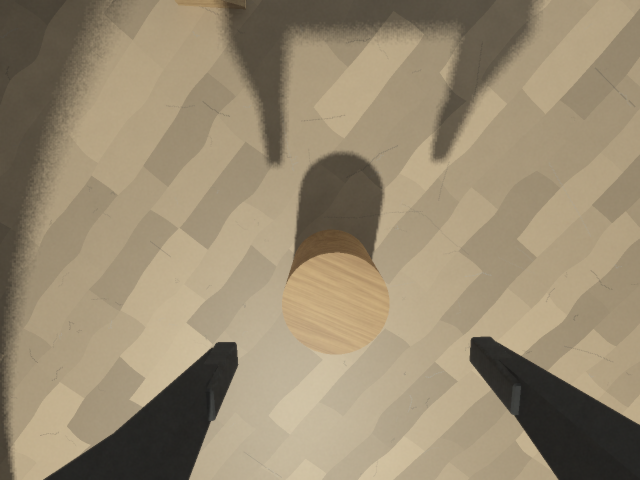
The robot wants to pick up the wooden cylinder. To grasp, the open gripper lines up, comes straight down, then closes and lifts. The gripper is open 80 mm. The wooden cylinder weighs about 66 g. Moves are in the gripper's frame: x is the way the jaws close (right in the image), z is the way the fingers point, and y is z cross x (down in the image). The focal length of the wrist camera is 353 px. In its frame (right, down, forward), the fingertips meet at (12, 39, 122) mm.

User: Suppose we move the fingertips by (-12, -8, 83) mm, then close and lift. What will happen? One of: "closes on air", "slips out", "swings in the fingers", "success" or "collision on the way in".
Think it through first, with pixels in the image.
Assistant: Open fingertips: (249, 267) and (389, 264)
Their height above the table: 14 mm
Way in: clear.
The fingers overlap it by 48 mm from their tips.
Width at the pads: 46 mm
Once gripped, the pads press on it head-on.
Weight: about 66 g
Center of mass: (333, 283), 5 mm horizontally from the middle of where it's gripped
The pads can hold that.
Answer: success

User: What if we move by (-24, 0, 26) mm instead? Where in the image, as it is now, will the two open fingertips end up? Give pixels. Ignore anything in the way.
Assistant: (194, 324) and (385, 320)

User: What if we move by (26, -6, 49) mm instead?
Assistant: (314, 290) and (482, 286)

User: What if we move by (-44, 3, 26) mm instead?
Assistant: (147, 332) and (337, 328)

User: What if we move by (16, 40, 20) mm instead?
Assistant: (292, 417) and (481, 413)

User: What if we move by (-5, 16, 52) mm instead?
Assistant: (253, 331) and (413, 327)

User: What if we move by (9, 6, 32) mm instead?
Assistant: (275, 329) and (458, 325)
